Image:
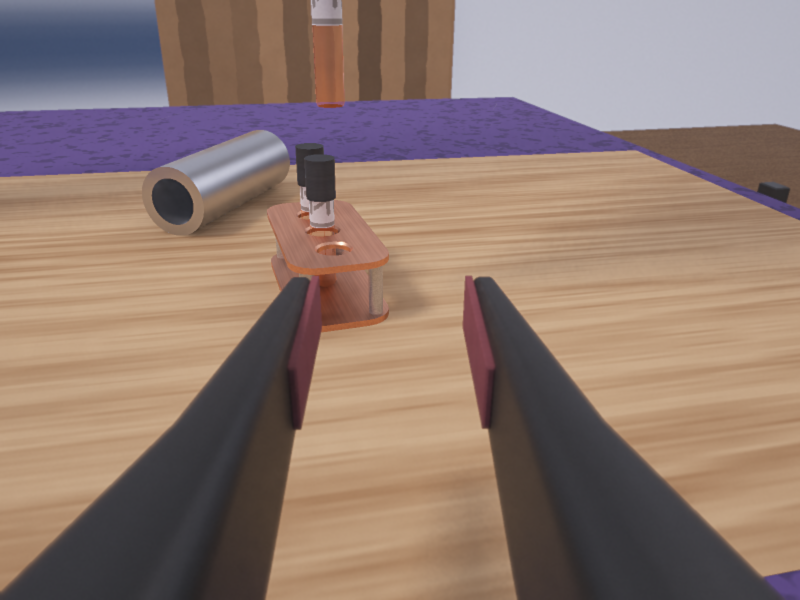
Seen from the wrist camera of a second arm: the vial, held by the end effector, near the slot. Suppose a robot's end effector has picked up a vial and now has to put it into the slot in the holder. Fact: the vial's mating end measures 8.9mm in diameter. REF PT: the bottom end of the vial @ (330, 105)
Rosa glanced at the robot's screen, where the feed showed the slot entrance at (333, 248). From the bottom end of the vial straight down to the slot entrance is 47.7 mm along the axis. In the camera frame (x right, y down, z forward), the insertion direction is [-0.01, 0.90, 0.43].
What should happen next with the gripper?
It's lined up and straight, so slide it straight in.
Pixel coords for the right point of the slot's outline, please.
(350, 248)
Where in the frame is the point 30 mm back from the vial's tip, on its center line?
(326, 0)
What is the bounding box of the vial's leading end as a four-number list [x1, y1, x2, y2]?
[317, 103, 343, 107]
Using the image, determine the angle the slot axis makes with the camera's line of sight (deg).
69°
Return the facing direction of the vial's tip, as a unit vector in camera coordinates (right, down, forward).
[-0.01, 0.90, 0.43]
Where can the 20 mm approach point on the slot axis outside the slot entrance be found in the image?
(331, 192)
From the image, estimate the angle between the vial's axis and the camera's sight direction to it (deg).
81°
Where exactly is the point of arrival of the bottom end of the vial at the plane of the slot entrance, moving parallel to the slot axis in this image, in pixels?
(335, 247)
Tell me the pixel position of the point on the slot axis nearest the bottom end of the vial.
(328, 106)
